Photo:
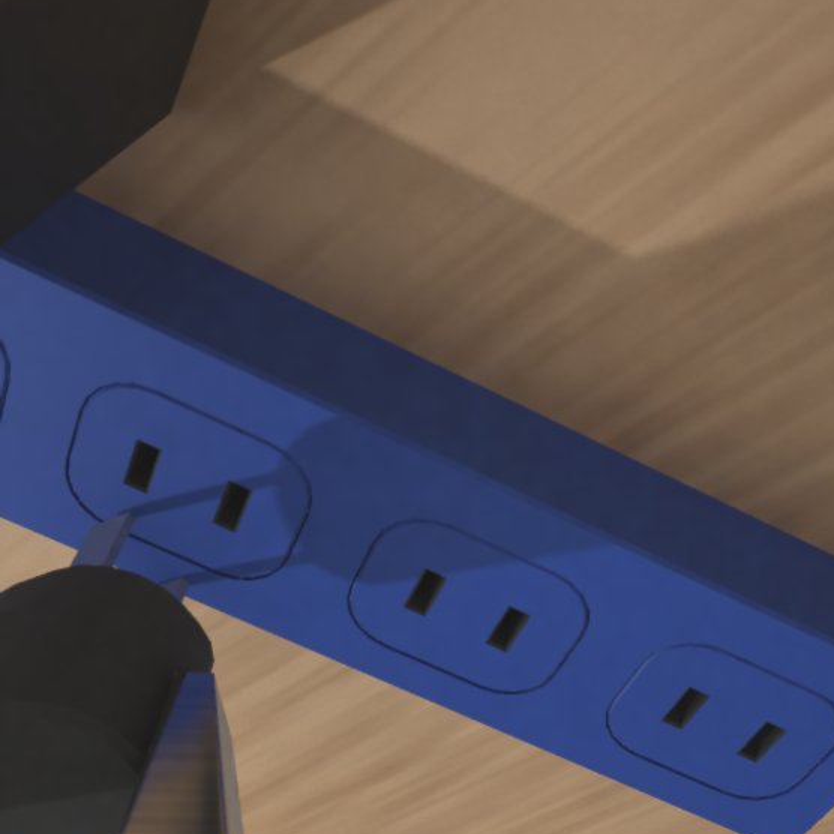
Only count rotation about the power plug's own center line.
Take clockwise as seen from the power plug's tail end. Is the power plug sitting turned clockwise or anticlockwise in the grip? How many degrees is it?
Anticlockwise, 24°

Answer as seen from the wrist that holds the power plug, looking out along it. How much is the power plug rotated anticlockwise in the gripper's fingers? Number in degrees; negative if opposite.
24

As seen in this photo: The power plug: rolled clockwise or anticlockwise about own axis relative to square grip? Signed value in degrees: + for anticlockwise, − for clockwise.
24

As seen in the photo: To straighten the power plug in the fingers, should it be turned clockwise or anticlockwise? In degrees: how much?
Clockwise, 24°
